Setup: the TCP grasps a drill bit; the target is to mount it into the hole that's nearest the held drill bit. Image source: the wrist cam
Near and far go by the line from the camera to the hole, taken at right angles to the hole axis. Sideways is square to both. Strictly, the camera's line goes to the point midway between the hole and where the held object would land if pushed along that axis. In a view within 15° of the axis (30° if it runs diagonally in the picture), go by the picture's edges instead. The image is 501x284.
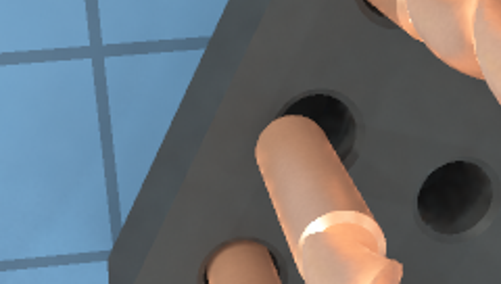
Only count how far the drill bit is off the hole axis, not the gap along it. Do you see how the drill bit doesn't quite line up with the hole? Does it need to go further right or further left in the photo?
It needs to go further right.
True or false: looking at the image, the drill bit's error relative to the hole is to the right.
False
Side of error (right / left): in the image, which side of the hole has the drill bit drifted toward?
Left
